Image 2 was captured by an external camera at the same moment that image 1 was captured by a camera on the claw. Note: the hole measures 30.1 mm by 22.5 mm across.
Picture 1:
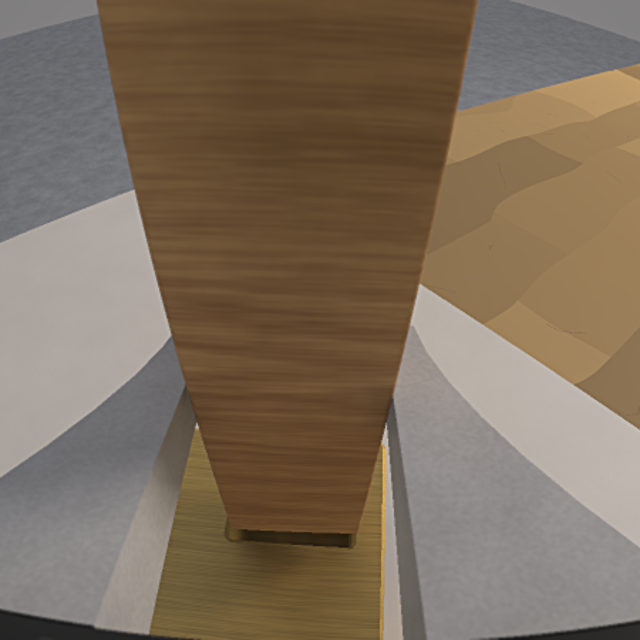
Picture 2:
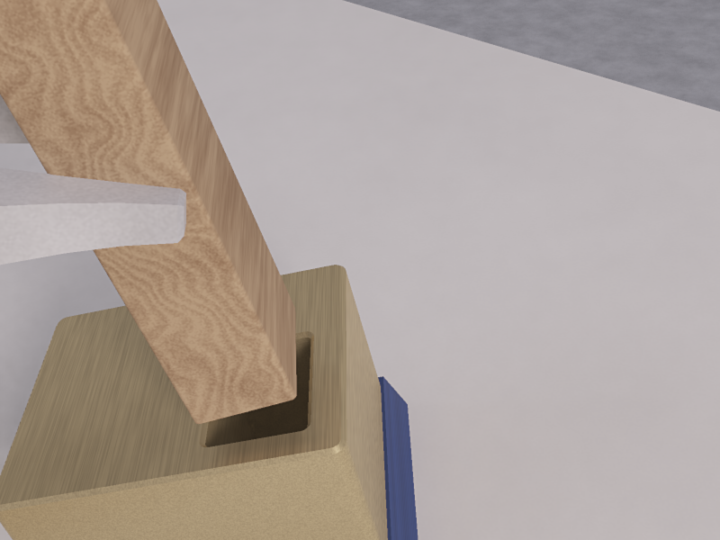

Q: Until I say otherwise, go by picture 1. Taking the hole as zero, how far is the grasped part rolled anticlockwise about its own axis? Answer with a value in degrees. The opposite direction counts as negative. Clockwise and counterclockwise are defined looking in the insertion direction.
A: +2

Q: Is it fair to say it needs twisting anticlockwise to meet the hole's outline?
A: No

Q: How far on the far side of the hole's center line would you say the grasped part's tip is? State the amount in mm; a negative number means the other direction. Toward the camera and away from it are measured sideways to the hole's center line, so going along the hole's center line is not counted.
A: -0.2

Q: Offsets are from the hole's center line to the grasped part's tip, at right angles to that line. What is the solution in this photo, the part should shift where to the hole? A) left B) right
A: A

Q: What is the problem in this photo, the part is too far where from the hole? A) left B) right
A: B

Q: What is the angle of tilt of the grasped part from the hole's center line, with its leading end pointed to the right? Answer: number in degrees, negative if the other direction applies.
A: -1

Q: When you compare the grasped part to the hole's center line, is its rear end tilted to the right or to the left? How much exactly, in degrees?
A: 1° right

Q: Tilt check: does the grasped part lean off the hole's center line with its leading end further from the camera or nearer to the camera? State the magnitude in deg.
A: 4° further

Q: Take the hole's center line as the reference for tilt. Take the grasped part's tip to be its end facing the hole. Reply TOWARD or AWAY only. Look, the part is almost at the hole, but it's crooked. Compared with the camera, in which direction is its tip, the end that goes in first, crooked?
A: AWAY
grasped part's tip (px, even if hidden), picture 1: [296, 489]
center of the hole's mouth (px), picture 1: [293, 501]
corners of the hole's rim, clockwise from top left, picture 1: [239, 458], [354, 465], [351, 546], [227, 537]
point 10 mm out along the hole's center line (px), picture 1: [291, 484]
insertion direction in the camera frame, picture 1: [-0.02, 0.68, 0.73]
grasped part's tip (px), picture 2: [248, 364]
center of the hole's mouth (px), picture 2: [259, 386]
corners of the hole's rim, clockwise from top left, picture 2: [217, 350], [310, 333], [306, 426], [203, 444]
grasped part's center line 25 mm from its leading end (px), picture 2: [204, 278]
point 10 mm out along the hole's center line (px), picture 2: [246, 353]
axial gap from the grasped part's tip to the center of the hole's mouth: 7.6 mm
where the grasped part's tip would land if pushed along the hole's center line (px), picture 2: [258, 389]
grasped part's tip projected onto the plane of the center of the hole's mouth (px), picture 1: [297, 502]
